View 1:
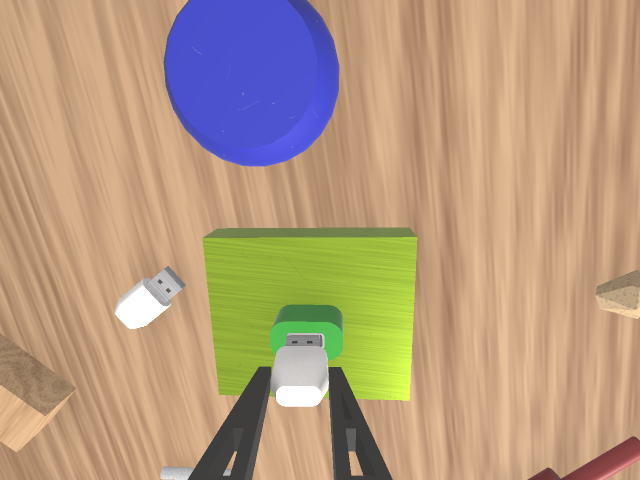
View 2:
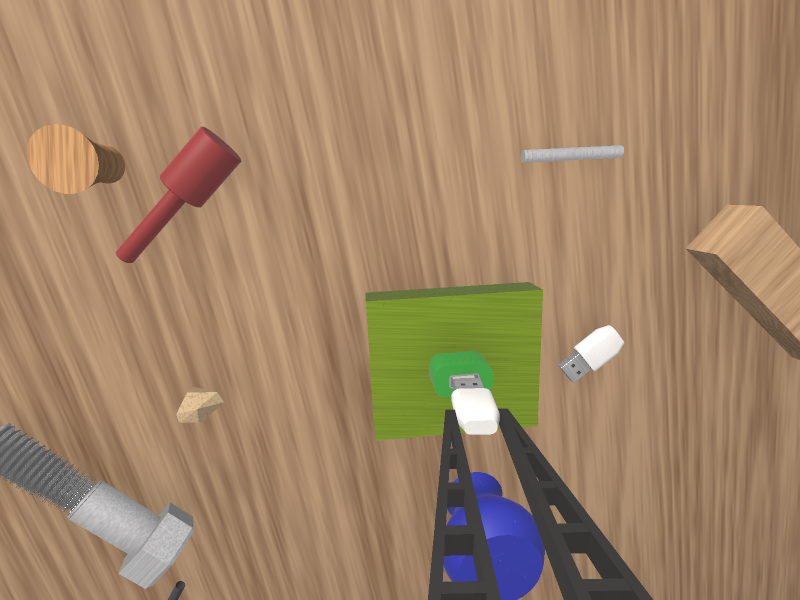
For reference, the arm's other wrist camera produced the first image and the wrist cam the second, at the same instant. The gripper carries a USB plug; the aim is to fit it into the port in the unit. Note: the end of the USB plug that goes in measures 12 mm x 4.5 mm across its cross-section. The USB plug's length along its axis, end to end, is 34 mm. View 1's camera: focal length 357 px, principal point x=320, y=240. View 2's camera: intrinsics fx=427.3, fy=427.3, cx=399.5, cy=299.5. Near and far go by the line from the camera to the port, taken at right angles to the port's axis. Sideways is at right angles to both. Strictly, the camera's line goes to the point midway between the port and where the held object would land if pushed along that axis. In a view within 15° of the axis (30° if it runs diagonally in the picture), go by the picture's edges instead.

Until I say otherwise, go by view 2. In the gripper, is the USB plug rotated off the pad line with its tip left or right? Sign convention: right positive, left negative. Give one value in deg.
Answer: 0

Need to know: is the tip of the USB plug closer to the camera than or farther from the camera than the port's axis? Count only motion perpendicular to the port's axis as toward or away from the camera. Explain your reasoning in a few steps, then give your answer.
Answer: View 2: tip at x=466, y=382, port at x=464, y=380
View 1: tip at x=302, y=340, port at x=305, y=340
Let g be the gap along the axis, d the offset away from view 2's camera, and s the offset to the right in view 2
s ≈ 0.7 mm
In view 2 it looks 1.0 mm out along the axis: 0.48 g + 0.88 d = 1.0
In view 1 it looks 0.2 mm out along the axis: 0.51 g - 0.68 d + 0.53 s = 0.2
Solving: g = 0.7 mm, d = 0.8 mm
Answer: farther

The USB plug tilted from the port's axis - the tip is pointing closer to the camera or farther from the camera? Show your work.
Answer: If it were straight, the USB plug would be seen about 29° from end-on
It's seen about 31° from end-on
Its back end leans 31 - 29 = 2° farther from the camera, so its tip points closer to the camera
Answer: closer

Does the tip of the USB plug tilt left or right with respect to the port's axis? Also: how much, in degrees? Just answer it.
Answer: 6° right

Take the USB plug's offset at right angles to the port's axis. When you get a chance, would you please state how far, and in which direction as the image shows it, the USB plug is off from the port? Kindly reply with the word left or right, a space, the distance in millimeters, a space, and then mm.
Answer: right 0.7 mm

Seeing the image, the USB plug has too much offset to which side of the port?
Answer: The right

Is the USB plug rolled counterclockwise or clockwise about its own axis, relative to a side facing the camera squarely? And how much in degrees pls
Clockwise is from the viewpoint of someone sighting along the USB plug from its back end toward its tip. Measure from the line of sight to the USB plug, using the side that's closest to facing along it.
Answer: 17° clockwise
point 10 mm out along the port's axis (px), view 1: x=302, y=355
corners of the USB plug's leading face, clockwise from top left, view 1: x=286, y=335, x=319, y=335, x=319, y=346, x=286, y=346
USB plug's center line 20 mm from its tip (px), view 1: x=300, y=369
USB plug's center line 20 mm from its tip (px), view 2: x=474, y=407
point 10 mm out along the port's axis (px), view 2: x=469, y=390
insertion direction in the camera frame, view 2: [-0.09, -0.25, 0.96]
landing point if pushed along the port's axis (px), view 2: x=466, y=381
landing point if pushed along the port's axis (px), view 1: x=303, y=339
